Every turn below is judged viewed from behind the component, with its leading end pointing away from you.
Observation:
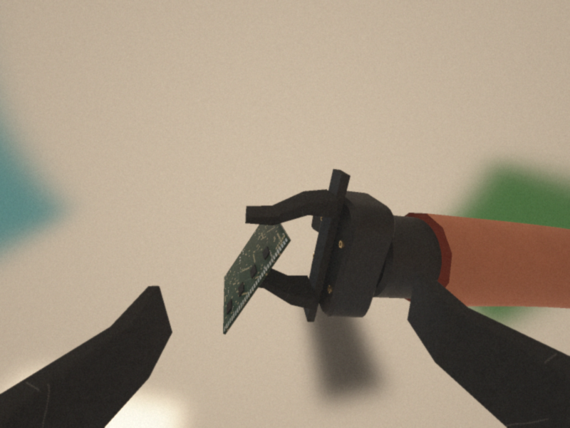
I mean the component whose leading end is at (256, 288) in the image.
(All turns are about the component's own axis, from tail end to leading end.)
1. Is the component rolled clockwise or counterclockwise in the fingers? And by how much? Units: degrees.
27 degrees counterclockwise
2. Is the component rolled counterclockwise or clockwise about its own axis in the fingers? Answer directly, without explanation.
Counterclockwise
